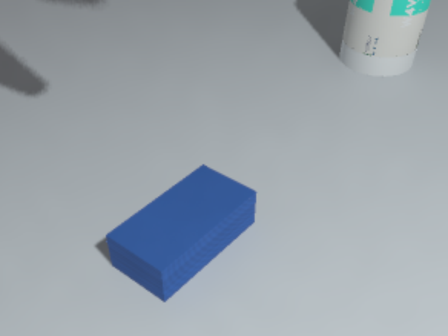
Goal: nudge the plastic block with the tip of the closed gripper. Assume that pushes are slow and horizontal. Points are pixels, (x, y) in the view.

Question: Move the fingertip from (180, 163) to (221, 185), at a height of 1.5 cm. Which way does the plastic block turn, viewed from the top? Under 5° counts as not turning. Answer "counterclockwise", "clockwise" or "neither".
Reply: clockwise

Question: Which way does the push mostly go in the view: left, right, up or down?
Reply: right
